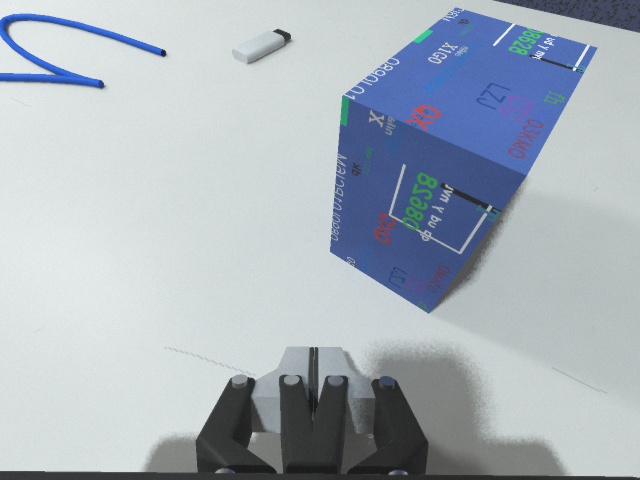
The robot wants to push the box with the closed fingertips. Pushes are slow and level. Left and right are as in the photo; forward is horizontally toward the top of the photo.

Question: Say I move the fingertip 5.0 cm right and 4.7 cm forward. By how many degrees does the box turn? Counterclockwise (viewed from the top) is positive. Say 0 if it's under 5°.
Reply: 17

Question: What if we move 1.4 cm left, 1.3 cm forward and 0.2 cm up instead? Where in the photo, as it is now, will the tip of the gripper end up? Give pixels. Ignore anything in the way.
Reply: [278, 326]
